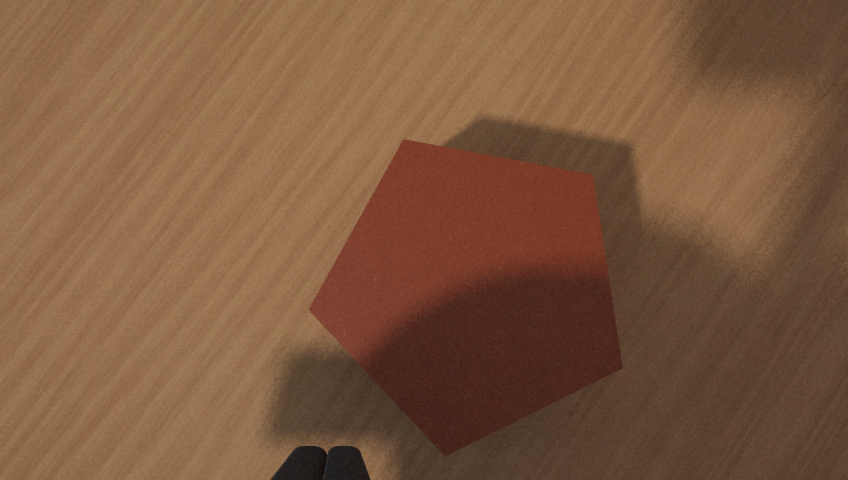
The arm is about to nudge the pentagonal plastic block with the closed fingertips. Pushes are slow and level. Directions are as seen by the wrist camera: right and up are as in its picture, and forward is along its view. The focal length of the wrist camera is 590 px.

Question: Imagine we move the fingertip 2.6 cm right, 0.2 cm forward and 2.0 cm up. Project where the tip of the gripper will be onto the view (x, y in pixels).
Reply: [476, 348]

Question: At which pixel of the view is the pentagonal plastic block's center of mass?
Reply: [467, 287]

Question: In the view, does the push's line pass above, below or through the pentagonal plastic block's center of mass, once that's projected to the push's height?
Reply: Below it

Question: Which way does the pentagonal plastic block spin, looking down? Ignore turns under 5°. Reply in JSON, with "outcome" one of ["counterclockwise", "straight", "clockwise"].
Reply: {"outcome": "counterclockwise"}

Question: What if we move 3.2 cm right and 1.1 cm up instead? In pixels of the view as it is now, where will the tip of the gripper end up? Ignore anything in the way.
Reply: [516, 401]
